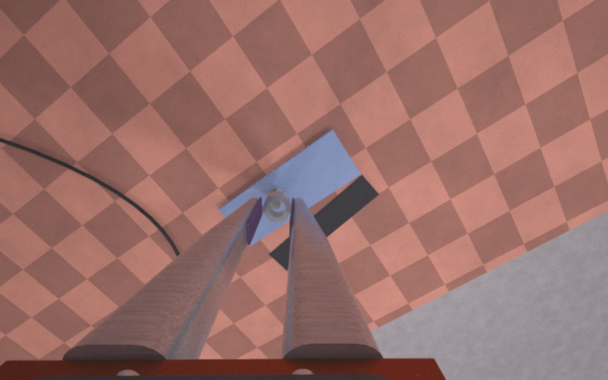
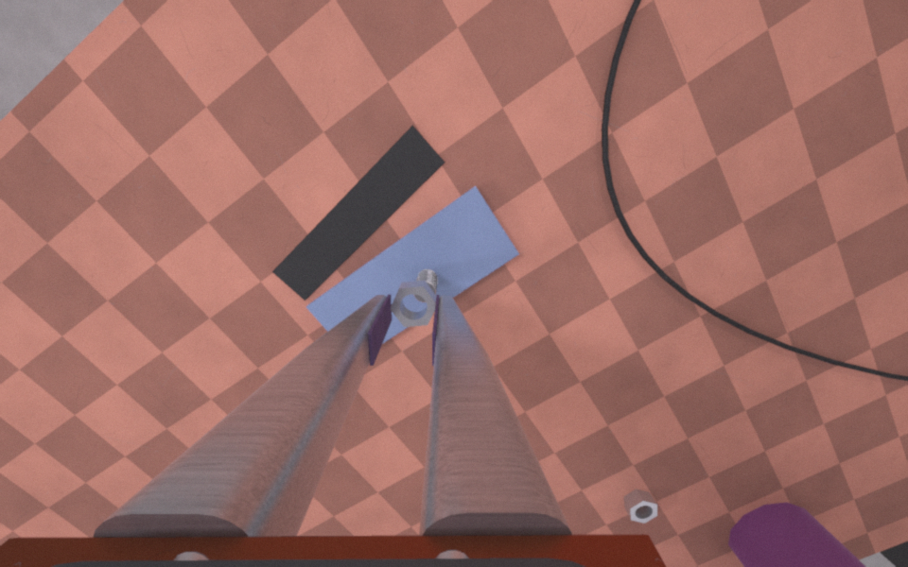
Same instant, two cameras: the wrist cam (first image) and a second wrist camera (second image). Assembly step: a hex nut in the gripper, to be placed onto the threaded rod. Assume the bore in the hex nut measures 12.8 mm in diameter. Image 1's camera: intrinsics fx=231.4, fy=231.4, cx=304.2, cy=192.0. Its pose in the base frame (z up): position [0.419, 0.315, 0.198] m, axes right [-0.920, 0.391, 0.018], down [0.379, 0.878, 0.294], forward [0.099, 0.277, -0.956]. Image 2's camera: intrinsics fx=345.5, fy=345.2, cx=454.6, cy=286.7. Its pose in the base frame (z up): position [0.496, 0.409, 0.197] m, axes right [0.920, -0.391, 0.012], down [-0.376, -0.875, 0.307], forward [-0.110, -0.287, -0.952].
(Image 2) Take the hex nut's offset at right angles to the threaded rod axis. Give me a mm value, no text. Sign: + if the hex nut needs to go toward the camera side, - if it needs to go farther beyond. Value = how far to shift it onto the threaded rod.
3
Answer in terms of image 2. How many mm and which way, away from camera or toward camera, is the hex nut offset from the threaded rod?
3 mm away from the camera.
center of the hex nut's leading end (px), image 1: (278, 203)
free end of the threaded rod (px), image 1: (273, 203)
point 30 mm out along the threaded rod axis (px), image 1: (268, 219)
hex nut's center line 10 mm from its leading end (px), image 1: (276, 208)
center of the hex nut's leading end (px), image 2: (415, 299)
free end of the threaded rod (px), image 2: (424, 292)
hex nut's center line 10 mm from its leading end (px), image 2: (413, 307)
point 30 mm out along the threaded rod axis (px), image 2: (419, 314)
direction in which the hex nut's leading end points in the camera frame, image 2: [-0.01, -0.30, 0.95]
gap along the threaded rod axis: 6 mm
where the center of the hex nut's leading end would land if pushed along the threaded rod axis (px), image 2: (416, 295)
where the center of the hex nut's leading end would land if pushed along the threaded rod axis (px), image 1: (279, 200)
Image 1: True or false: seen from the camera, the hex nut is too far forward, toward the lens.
True
